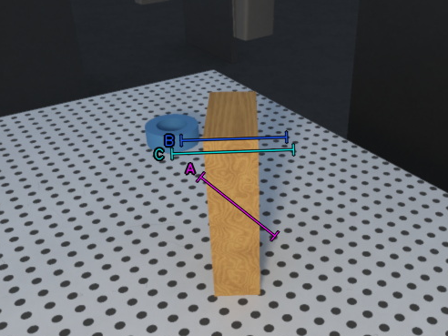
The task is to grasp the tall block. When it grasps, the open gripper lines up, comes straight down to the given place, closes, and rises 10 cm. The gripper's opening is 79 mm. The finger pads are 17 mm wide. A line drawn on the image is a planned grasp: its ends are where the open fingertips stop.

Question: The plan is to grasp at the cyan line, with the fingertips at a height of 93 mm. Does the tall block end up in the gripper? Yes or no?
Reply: Yes
